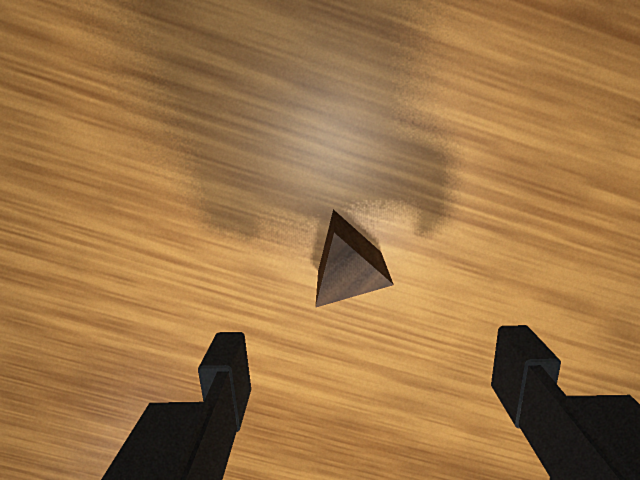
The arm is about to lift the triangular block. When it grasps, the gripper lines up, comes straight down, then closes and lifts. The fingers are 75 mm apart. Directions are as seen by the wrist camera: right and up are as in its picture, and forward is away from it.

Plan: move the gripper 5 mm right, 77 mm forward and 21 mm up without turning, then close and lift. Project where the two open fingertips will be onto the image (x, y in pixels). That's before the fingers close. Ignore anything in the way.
(287, 272) and (433, 268)

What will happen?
It's held firmly, and lifts cleanly.

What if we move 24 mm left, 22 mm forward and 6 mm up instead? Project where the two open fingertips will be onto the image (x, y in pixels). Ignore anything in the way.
(195, 327) and (398, 322)

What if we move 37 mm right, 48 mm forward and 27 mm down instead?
(353, 385) and (527, 382)

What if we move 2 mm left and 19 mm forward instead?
(252, 344) and (462, 339)

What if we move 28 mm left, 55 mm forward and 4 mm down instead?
(210, 331) and (373, 327)

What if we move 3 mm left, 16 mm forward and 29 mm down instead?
(249, 428) and (464, 425)

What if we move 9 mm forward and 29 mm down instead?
(253, 440) and (480, 437)

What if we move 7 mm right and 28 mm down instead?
(271, 451) and (517, 448)

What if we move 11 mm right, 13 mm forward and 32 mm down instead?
(287, 443) and (508, 441)
